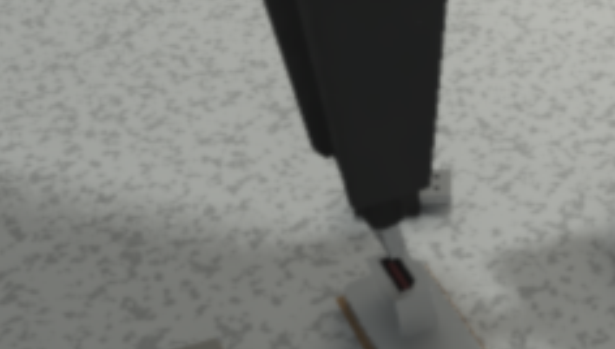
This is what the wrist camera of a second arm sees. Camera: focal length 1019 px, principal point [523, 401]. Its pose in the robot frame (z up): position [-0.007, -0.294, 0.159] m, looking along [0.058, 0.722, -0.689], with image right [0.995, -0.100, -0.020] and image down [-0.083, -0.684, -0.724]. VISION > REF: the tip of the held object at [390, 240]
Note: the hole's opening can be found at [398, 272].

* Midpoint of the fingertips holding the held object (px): [370, 171]
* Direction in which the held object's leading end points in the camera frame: [0.20, 0.69, 0.70]
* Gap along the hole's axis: 9.3 mm
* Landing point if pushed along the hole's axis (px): [398, 272]
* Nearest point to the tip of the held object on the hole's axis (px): [390, 240]
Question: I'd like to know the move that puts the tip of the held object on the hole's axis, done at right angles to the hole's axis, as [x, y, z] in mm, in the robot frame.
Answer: [0.0, 0.0, 0.0]
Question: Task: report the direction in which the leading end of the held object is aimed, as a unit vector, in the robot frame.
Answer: [0.18, 0.02, -0.98]
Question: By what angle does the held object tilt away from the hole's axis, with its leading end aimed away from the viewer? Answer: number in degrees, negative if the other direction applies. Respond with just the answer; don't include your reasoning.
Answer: -2
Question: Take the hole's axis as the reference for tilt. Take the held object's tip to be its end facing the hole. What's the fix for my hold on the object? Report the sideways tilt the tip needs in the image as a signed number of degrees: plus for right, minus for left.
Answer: -5°
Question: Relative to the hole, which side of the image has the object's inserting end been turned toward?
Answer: Right
